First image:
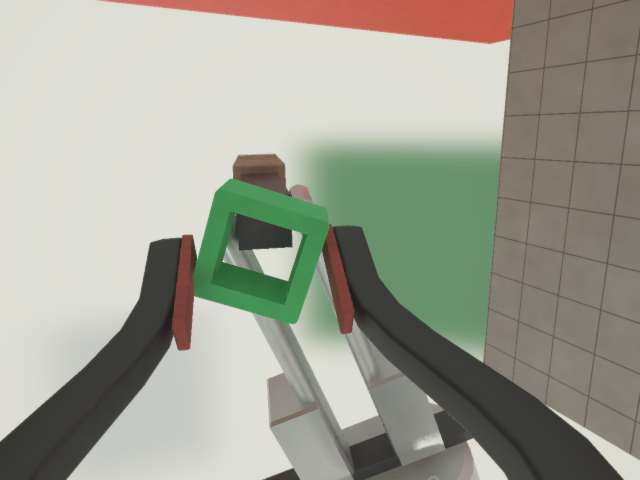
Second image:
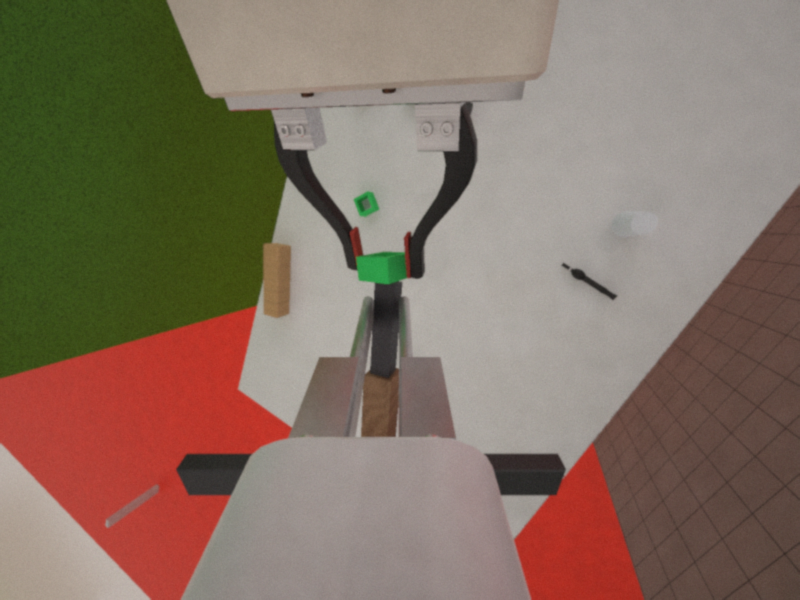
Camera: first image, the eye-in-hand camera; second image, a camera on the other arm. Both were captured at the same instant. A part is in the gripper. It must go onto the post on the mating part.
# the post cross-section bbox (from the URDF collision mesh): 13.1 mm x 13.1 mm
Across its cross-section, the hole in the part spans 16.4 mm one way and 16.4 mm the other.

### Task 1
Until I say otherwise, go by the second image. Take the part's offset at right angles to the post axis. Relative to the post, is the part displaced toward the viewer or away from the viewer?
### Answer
Toward the viewer

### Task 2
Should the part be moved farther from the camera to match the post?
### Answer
Yes

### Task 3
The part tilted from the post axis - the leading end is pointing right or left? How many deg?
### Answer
Right, 8°

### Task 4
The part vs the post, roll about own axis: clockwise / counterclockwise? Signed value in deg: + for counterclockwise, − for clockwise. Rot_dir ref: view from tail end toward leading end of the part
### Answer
-19

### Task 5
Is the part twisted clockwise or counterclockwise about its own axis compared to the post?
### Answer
Clockwise

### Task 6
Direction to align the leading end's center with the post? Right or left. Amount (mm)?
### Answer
Right, 2 mm

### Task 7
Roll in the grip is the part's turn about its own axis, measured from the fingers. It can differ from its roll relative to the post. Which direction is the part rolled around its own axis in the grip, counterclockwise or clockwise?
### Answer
Clockwise
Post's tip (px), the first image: x=264, y=222
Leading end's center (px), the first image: x=264, y=240
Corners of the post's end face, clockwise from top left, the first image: x=235, y=197, x=290, y=194, x=292, y=247, x=239, y=250
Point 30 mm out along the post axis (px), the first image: x=268, y=254
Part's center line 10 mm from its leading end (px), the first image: x=260, y=253
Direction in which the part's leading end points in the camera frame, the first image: [-0.01, -0.28, 0.96]
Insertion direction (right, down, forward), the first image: [-0.14, -0.23, 0.96]
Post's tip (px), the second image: x=388, y=282
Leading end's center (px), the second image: x=386, y=278
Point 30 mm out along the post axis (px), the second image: x=392, y=231
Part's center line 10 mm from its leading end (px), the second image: x=385, y=261
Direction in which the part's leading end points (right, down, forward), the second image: [0.06, 0.96, 0.26]
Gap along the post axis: 3 mm
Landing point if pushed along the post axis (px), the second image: x=386, y=283
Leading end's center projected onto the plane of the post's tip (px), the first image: x=264, y=237

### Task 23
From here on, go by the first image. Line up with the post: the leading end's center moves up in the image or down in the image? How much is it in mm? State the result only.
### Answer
Up, 4 mm

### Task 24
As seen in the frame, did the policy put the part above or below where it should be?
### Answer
Below

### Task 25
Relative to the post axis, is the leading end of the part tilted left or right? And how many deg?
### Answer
Right, 7°

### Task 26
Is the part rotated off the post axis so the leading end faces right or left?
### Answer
Right
